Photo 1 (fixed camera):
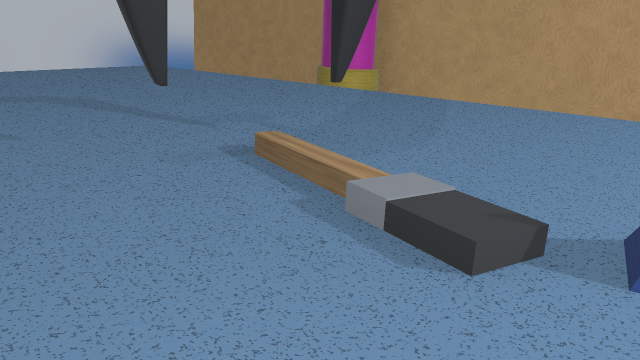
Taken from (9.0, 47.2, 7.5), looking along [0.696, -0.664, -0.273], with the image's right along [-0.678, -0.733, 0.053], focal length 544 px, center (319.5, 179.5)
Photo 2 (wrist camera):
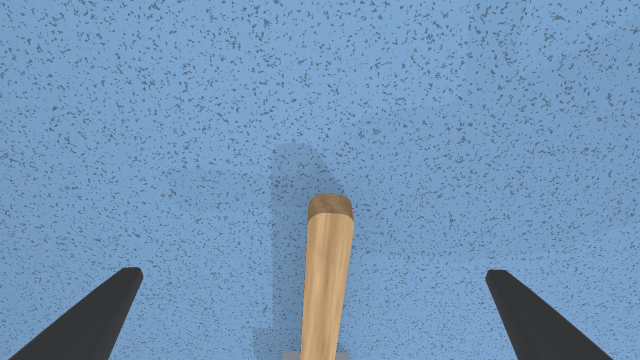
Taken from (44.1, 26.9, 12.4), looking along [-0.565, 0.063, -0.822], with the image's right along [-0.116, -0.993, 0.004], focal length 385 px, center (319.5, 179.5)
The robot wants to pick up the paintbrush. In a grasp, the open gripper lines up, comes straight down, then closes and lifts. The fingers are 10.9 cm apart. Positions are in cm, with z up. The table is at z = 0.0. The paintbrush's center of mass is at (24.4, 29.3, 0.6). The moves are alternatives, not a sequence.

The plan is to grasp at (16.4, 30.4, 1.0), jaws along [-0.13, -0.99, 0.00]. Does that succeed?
No.

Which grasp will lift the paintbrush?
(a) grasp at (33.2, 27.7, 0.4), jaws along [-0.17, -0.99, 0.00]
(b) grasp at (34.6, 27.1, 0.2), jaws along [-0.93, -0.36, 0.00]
(a)

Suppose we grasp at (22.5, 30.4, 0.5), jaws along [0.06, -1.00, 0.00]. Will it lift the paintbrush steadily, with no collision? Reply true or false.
true

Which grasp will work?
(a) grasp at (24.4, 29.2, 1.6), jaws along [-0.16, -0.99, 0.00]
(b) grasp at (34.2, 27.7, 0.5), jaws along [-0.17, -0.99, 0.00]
(b)

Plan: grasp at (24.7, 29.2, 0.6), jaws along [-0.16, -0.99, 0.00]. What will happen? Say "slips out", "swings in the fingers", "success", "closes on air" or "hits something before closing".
success

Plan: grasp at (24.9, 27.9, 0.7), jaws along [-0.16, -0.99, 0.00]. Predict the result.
It's held firmly, and lifts cleanly.

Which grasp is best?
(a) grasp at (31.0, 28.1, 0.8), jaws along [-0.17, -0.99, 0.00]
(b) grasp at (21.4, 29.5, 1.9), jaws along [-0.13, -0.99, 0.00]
(a)
